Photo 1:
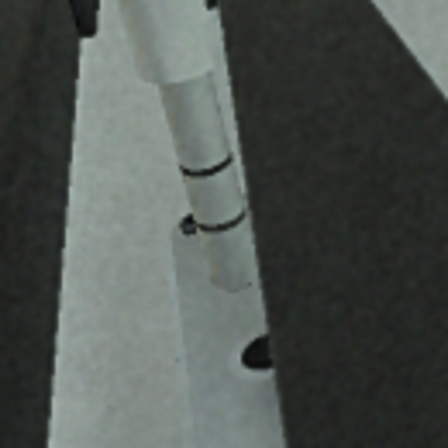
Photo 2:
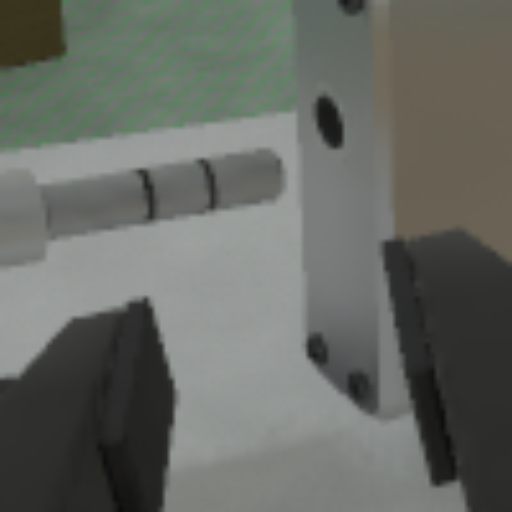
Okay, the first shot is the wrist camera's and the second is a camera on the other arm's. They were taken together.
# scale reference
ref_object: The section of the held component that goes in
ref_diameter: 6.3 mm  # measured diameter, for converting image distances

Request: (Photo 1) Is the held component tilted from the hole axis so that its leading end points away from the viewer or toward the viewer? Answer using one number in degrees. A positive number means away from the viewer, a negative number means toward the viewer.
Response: 4.2
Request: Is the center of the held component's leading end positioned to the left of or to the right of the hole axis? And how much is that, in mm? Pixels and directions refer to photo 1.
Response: left, 0.3 mm
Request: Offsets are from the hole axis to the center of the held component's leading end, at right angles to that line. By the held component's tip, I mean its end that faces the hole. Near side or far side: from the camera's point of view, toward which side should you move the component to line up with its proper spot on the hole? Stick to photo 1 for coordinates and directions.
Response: Near side
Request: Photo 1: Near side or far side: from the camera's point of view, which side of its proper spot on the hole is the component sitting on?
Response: Far side
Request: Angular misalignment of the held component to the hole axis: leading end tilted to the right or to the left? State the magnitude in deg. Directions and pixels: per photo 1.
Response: left, 5.7 deg
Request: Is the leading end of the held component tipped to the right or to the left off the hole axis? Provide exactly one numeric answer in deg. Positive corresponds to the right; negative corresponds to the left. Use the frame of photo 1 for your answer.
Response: -5.7
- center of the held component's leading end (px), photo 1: (236, 279)
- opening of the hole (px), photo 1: (267, 351)
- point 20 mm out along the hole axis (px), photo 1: (212, 208)
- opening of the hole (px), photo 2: (329, 122)
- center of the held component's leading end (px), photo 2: (277, 173)
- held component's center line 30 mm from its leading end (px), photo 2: (32, 214)
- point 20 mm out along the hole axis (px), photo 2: (179, 164)
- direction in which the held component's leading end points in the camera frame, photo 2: [0.91, -0.17, 0.38]
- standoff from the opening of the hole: 7.7 mm
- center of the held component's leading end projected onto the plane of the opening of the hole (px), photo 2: (333, 157)
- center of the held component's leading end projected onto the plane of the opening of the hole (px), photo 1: (257, 332)
